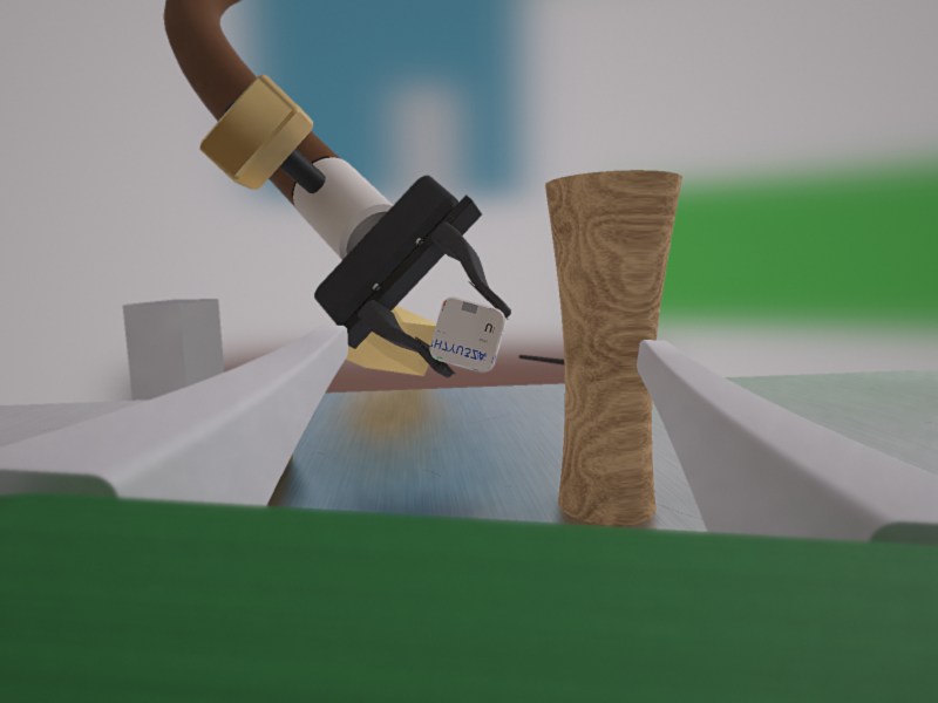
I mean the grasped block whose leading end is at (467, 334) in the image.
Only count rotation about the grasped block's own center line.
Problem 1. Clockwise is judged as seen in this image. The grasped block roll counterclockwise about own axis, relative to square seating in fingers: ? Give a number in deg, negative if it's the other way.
28
